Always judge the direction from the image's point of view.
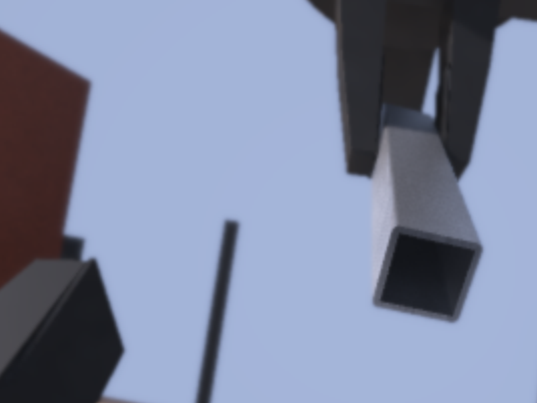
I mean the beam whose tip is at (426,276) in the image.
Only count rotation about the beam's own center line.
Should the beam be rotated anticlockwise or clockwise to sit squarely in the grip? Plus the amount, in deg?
Anticlockwise, 6°
